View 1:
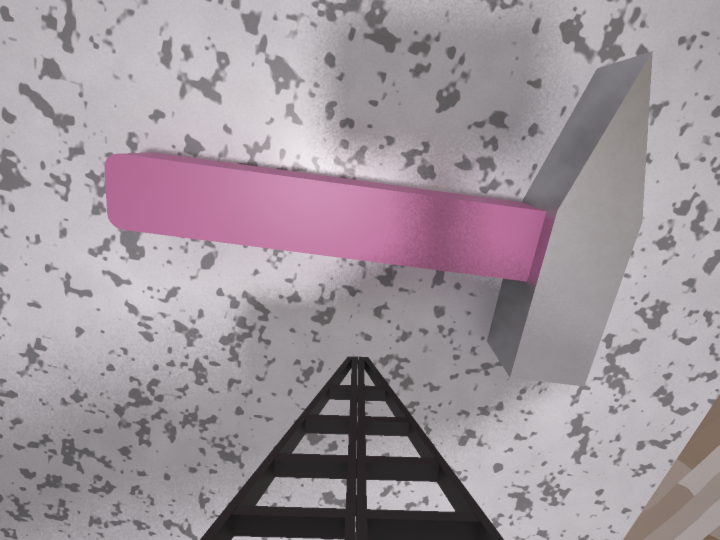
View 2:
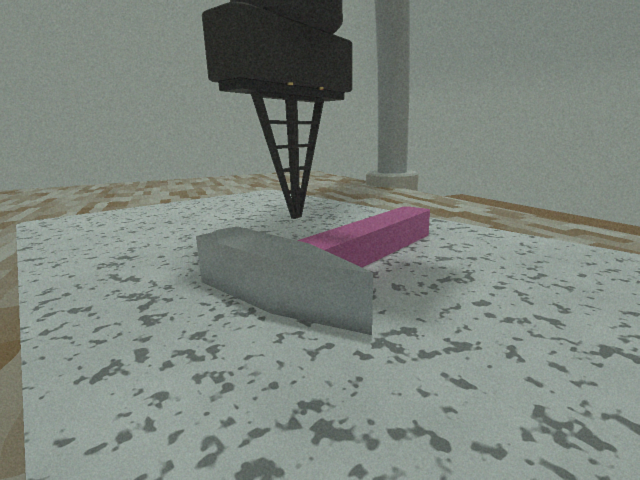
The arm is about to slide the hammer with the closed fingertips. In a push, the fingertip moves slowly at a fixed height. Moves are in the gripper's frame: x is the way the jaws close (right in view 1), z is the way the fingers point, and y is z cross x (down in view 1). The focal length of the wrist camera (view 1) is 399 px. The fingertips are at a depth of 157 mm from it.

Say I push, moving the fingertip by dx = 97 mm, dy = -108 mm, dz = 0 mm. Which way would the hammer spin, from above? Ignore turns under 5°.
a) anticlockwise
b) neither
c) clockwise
c
